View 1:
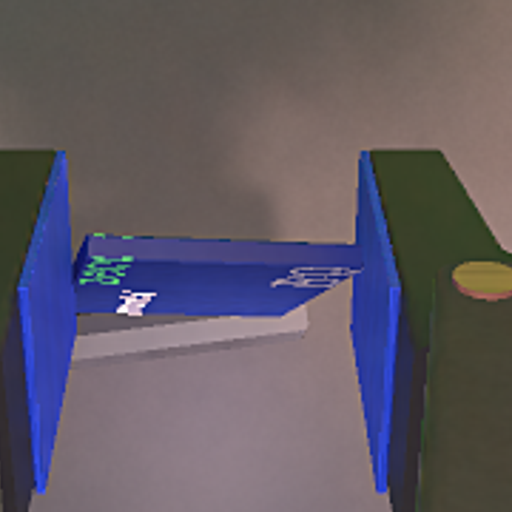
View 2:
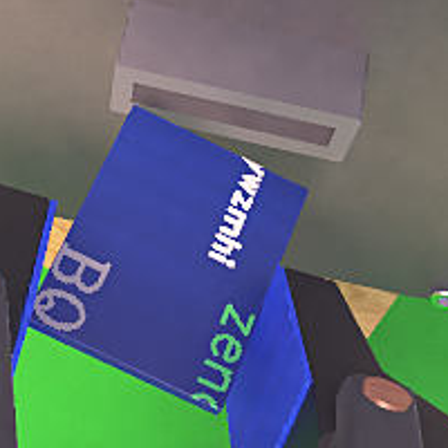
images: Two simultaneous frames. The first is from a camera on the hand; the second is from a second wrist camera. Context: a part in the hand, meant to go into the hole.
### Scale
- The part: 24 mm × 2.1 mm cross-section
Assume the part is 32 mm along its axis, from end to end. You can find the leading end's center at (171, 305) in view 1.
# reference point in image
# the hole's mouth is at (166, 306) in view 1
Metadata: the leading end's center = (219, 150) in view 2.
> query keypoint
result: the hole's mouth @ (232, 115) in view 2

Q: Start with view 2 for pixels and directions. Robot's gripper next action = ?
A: Swing the part's rear end 10.7° to the right, pivoting on its leading end. Twist it 7.5° anticlockwise, as seen from its rear end. Move the part 0.8 mm away from the viewer. Then slide it straight in.
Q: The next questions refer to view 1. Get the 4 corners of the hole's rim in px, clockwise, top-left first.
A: (49, 303), (277, 274), (282, 309), (53, 339)
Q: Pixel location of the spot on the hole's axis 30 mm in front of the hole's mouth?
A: (153, 264)
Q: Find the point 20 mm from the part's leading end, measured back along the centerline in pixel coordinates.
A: (203, 274)
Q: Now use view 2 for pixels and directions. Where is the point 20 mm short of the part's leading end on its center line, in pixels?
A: (161, 280)
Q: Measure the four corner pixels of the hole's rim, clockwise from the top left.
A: (133, 82), (335, 128), (327, 147), (131, 102)
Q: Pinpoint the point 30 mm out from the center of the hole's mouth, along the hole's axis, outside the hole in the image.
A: (191, 323)
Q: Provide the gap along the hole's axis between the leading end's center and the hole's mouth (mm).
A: 6.3
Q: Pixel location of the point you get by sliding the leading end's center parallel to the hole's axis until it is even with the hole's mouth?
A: (227, 110)
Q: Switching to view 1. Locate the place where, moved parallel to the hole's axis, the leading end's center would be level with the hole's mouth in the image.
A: (173, 312)
